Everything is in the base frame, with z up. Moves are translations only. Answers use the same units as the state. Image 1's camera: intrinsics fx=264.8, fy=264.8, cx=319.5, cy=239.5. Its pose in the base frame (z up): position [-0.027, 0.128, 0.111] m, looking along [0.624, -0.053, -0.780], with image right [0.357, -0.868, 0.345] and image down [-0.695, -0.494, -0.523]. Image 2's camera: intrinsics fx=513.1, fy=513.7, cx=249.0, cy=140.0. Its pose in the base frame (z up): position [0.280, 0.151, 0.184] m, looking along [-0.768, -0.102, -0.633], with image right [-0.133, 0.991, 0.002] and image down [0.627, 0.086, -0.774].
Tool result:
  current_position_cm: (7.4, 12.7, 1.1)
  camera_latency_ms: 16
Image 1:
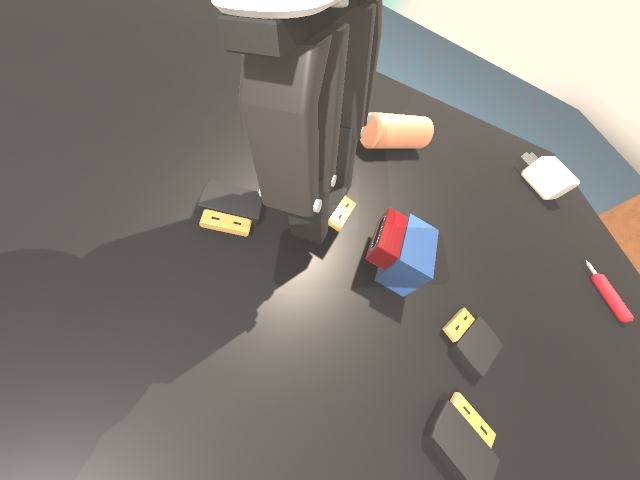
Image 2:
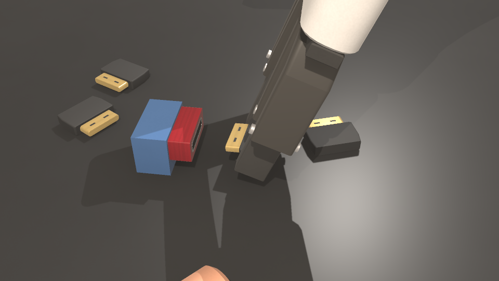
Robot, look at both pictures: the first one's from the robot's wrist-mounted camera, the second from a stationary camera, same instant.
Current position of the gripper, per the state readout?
(7.4, 12.7, 1.1)
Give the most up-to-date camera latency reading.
16 ms
